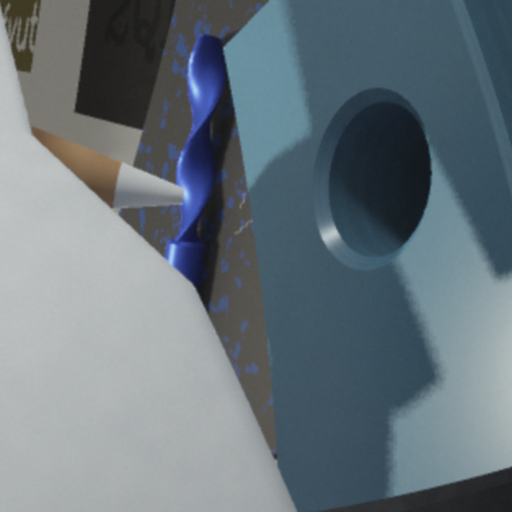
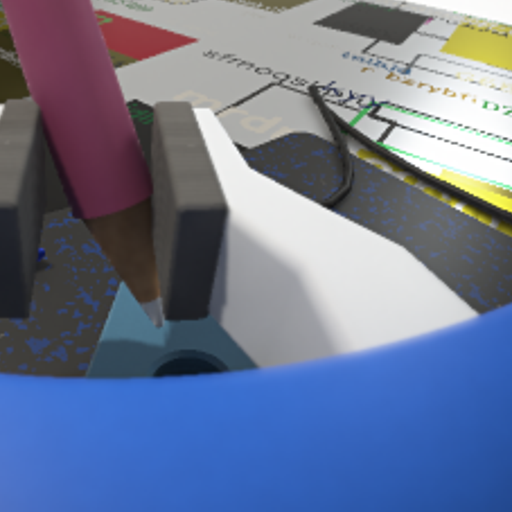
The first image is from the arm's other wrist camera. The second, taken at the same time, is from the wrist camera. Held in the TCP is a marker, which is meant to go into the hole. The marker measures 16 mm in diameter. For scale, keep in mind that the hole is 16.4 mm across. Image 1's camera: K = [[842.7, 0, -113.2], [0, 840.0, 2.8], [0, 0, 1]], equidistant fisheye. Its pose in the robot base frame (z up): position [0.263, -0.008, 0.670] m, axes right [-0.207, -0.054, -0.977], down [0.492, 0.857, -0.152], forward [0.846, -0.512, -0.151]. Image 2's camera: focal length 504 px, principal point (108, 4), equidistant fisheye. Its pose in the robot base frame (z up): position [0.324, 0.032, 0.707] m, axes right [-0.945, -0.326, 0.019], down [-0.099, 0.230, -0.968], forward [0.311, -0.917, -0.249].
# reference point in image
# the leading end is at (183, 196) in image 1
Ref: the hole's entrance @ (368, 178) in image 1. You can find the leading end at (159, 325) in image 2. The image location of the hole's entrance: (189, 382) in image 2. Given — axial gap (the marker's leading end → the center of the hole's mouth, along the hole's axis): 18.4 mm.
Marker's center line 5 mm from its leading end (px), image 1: (135, 188)
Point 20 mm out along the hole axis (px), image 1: (211, 166)
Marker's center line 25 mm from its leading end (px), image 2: (118, 213)
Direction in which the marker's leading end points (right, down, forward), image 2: [0.32, 0.93, -0.16]
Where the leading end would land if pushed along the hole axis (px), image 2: (152, 375)
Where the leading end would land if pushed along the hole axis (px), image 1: (321, 205)

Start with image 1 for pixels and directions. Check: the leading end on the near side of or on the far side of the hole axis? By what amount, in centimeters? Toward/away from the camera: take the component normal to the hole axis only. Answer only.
0.74 cm to the far side

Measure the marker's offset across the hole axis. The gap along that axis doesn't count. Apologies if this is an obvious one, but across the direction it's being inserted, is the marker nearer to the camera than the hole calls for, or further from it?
further

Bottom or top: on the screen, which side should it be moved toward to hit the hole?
top

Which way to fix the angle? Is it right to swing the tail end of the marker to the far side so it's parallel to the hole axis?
No

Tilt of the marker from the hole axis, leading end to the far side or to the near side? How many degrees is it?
31° to the near side

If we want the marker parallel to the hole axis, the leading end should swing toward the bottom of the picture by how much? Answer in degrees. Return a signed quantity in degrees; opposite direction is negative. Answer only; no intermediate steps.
-4

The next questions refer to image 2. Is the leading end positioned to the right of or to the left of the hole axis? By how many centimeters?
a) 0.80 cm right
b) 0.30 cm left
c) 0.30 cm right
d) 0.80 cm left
d
